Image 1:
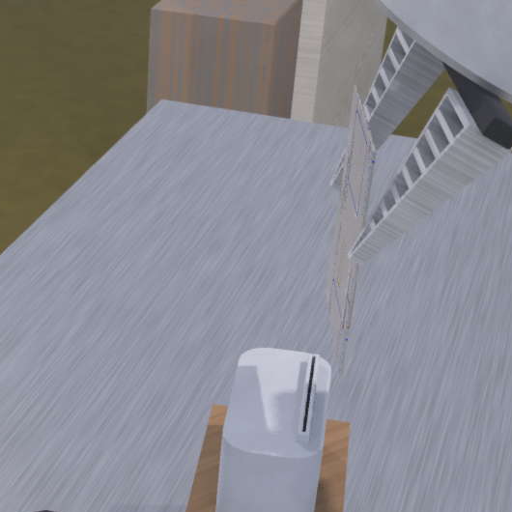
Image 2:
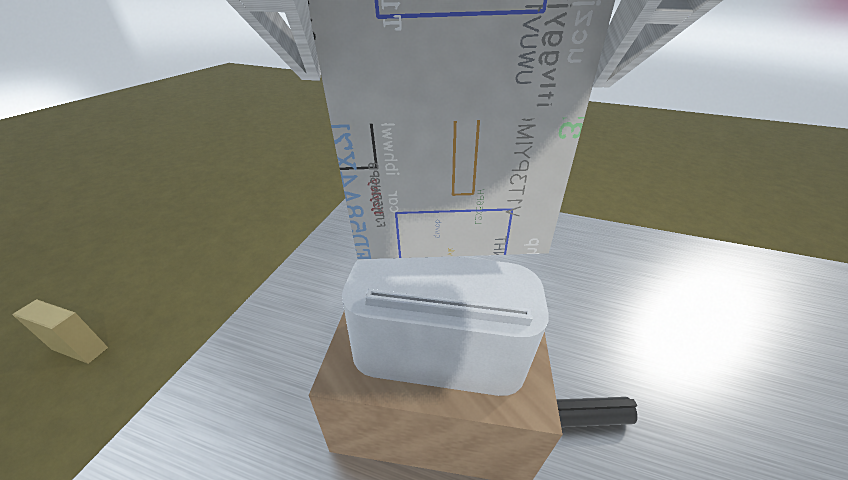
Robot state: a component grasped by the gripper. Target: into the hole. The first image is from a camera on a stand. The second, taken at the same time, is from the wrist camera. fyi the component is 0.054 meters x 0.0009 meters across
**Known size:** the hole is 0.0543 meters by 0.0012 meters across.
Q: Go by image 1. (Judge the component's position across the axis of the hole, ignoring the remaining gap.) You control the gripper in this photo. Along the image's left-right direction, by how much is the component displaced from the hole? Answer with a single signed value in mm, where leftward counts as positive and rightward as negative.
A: -6 mm
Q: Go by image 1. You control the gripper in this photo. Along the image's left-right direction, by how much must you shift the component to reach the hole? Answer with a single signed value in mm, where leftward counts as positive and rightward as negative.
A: +6 mm
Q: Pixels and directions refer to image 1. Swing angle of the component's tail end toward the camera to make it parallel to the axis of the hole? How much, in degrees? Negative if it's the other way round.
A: -3
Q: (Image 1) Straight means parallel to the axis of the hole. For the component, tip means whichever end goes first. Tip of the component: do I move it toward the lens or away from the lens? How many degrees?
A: Toward the lens, 3°
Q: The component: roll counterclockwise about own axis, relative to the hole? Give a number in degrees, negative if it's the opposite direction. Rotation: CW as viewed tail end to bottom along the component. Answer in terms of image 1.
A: 9
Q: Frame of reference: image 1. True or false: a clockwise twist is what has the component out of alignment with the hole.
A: False
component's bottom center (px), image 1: (333, 333)
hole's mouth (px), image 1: (309, 391)
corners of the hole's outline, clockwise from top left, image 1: (312, 356), (315, 357), (306, 429), (302, 429)
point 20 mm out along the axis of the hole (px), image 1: (315, 346)
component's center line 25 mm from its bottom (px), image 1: (341, 275)
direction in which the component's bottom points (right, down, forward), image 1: [-0.01, 0.82, 0.58]
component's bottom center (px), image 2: (452, 255)
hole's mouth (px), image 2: (447, 302)
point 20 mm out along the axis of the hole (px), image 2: (451, 259)
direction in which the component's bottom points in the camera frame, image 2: [0.03, 0.79, 0.61]
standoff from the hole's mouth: 2.6 cm
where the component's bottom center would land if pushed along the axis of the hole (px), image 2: (446, 316)
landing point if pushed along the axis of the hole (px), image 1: (325, 393)
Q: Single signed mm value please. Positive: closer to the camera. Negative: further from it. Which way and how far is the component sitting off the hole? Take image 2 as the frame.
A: 6
